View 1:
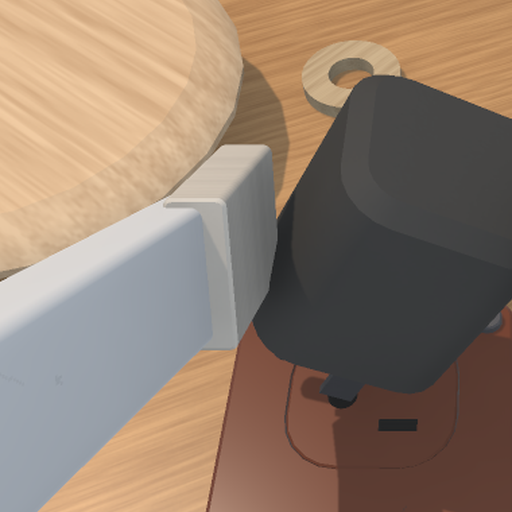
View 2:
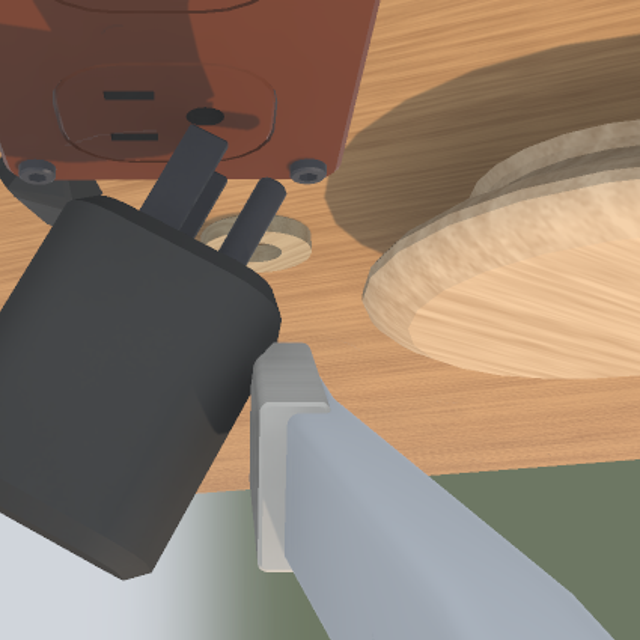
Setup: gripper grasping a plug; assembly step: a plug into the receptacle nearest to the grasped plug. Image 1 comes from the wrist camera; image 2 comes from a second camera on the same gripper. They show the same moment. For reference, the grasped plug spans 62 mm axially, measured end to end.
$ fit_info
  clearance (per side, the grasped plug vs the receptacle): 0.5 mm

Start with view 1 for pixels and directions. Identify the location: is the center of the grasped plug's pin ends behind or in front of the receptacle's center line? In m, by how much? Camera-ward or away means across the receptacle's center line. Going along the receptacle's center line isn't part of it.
behind, 0.0073 m
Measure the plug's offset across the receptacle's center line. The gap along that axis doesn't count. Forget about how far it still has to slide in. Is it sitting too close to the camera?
No
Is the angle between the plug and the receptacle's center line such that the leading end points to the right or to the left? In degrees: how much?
left, 28°
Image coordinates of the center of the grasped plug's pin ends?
(313, 359)
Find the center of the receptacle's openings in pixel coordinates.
(373, 395)
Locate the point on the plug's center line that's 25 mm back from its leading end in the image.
(364, 289)
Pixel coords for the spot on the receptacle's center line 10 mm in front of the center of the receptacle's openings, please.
(368, 367)
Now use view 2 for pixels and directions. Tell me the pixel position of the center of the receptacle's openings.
(166, 116)
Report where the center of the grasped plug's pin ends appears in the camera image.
(240, 167)
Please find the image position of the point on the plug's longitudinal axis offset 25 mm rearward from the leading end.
(160, 305)
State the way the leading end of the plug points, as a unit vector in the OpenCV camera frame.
[0.48, -0.85, 0.19]
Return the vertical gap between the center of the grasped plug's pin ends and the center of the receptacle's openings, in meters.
0.0062 m
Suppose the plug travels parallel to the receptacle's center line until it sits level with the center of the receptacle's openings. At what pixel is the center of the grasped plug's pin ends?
(240, 130)
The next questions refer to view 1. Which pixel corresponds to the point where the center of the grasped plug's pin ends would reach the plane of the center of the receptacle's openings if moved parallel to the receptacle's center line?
(317, 376)
